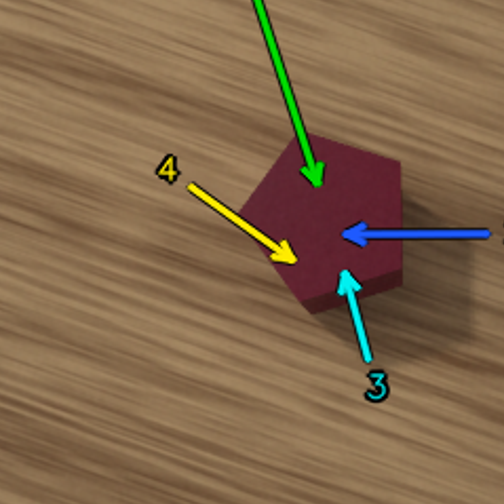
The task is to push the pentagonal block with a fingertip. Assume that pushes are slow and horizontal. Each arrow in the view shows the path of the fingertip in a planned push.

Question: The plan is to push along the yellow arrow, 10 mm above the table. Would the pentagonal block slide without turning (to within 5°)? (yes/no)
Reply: no
